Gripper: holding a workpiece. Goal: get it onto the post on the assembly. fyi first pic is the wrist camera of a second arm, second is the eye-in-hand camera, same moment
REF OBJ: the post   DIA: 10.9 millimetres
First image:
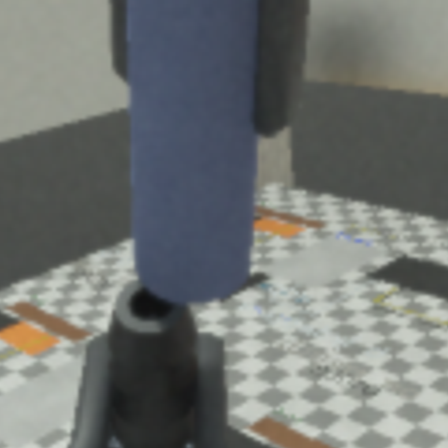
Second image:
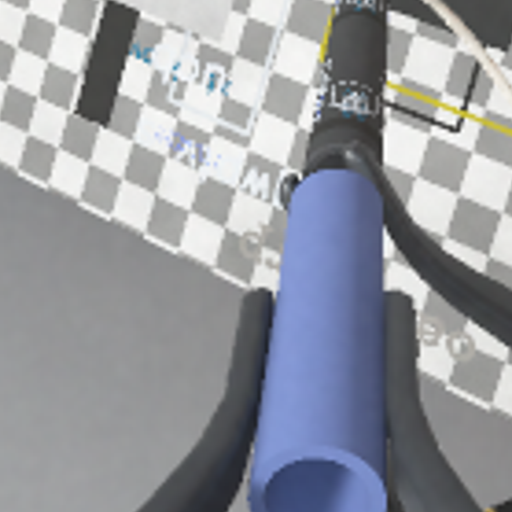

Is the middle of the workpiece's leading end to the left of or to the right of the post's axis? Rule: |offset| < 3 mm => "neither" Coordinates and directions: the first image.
right
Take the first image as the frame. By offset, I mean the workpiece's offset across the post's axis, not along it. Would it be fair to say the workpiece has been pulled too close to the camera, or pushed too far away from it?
pushed
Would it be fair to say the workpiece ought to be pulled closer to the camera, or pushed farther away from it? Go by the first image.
pulled
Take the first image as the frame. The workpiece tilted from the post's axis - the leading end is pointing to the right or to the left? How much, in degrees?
left, 1°
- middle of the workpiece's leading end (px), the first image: (192,259)
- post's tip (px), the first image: (150,303)
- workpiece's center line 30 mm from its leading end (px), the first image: (195,58)
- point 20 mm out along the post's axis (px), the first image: (145,168)
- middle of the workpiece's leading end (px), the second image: (336,208)
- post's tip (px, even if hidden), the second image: (333,251)
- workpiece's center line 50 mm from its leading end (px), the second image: (317,495)
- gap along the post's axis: 0.04 cm
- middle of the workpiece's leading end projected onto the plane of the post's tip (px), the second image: (336,206)
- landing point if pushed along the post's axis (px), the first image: (192,261)
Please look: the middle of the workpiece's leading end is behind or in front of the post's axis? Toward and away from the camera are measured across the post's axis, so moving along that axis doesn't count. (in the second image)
in front
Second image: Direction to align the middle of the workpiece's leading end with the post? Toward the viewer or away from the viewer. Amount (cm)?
away, 0.83 cm
